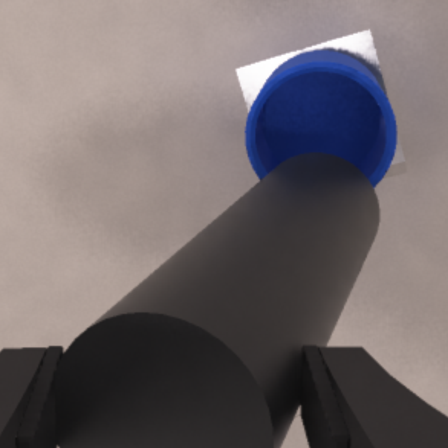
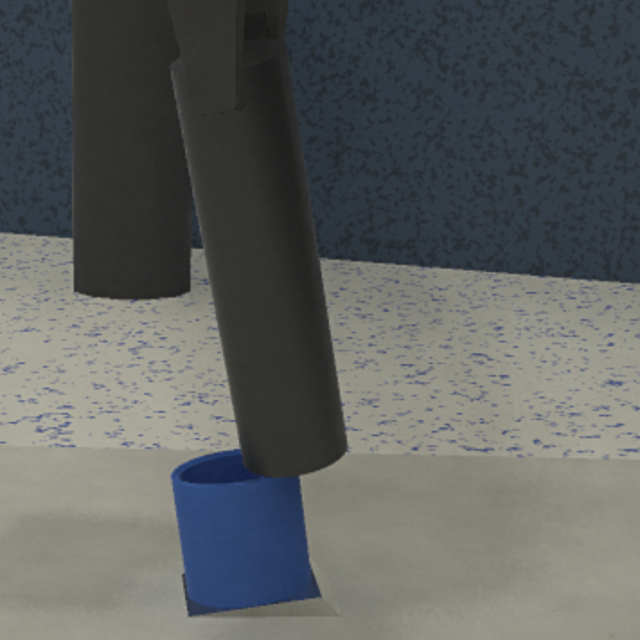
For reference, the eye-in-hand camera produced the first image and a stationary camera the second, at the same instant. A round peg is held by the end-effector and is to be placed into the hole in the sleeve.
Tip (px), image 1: (317, 212)
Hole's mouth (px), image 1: (320, 137)
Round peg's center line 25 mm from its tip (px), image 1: (296, 240)
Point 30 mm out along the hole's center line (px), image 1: (319, 161)
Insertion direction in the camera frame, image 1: [0.16, -0.22, 0.96]
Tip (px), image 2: (295, 452)
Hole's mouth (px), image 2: (233, 465)
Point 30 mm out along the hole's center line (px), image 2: (219, 361)
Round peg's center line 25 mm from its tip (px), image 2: (281, 370)
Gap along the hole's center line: 2.7 mm
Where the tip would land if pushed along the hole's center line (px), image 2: (296, 462)
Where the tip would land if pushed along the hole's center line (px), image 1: (317, 210)

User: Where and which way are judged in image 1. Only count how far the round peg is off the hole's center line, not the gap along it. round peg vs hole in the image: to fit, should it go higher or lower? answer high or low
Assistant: high

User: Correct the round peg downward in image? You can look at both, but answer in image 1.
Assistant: No

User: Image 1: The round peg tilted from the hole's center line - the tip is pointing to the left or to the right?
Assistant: Right

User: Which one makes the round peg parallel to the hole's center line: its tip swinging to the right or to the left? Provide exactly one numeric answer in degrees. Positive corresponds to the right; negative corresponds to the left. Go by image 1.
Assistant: -10

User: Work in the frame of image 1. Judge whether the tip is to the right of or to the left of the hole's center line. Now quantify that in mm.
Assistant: 0.0 mm
